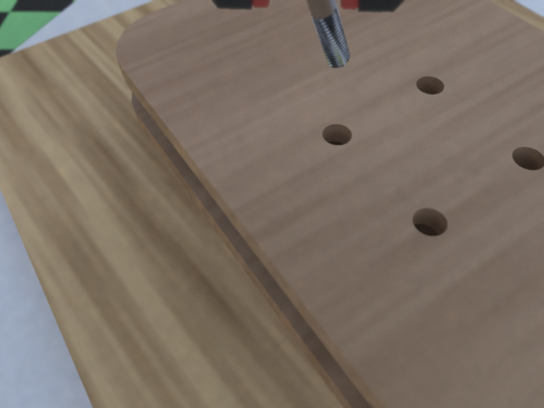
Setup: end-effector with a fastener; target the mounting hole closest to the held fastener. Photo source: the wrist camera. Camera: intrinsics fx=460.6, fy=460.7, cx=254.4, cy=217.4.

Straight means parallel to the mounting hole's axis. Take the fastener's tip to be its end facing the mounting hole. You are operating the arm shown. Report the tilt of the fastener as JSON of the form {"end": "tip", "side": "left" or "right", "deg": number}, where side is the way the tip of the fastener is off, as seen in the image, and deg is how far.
{"end": "tip", "side": "right", "deg": 17}

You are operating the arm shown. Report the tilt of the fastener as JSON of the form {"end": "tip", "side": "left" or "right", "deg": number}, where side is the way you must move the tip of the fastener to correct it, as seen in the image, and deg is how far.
{"end": "tip", "side": "left", "deg": 17}

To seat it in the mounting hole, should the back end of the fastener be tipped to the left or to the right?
right

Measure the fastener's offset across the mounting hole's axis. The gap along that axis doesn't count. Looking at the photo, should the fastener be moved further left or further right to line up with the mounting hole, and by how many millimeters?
Further right, 2 mm

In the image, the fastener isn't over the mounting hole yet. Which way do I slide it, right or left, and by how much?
Right, 2 mm

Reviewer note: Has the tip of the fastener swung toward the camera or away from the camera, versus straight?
The tip has swung 14° away from the camera.

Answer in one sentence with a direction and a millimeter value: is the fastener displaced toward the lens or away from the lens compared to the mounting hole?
It is displaced 5 mm away from the lens.
